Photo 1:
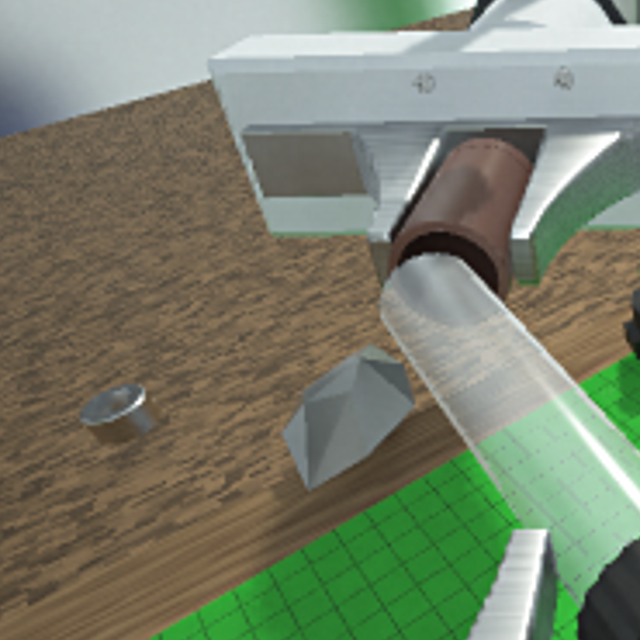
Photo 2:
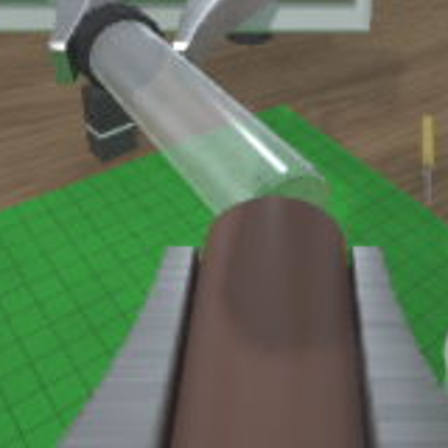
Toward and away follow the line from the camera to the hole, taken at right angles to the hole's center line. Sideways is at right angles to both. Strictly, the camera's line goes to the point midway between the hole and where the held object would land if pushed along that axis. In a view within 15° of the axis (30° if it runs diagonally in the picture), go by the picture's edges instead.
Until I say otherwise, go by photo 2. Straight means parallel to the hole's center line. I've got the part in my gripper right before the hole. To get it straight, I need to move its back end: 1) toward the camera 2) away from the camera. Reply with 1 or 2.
1
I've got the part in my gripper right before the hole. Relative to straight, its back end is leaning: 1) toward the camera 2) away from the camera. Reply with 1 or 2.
2
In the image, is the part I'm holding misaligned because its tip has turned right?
Yes
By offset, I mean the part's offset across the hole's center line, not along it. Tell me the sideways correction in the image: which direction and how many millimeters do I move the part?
Left, 2.2 mm
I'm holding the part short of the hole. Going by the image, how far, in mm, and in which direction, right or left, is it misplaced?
2.2 mm, right
